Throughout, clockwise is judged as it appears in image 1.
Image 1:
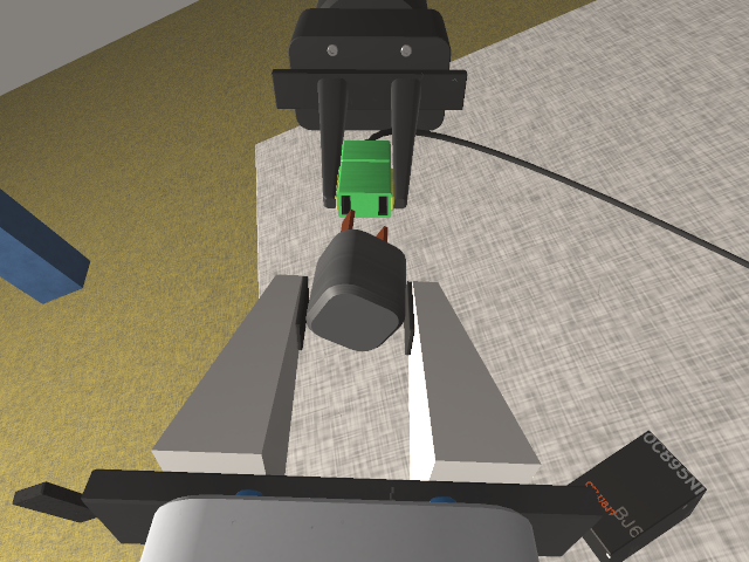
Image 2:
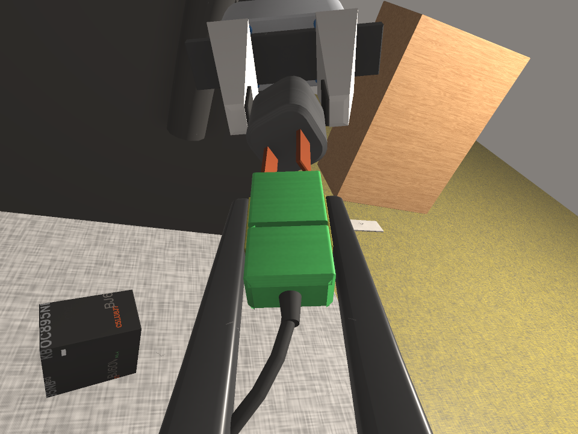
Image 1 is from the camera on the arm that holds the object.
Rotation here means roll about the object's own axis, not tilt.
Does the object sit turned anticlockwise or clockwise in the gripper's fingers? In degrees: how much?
27° clockwise
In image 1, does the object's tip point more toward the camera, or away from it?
Away
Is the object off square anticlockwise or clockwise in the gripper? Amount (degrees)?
27° clockwise
